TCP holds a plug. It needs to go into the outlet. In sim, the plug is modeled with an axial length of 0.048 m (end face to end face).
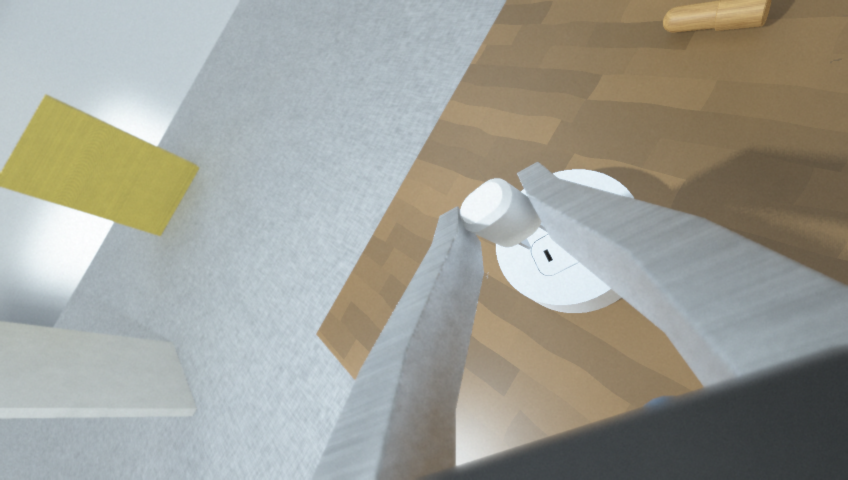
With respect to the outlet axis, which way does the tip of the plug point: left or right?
right
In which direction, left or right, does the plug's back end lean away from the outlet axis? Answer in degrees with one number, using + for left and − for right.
7
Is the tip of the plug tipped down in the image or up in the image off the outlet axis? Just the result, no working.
up
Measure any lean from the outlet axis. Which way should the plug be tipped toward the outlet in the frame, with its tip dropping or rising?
dropping
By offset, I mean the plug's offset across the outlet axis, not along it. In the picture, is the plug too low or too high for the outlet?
It's too low in the picture.
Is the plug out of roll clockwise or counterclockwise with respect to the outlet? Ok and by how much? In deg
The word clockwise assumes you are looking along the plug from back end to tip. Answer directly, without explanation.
0 degrees
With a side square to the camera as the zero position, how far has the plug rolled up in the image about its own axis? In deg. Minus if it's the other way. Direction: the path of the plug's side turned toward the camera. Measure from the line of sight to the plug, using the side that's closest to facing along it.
-29
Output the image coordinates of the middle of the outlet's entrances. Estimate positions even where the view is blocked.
[558, 249]
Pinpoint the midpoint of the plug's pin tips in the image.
[539, 236]
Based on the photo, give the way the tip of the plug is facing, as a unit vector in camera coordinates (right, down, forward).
[0.67, 0.26, 0.69]
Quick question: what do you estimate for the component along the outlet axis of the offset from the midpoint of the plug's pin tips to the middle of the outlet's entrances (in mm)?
31 mm
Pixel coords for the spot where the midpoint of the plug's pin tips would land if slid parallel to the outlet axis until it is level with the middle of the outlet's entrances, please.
[560, 256]
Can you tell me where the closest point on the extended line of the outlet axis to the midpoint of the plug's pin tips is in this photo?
[537, 229]
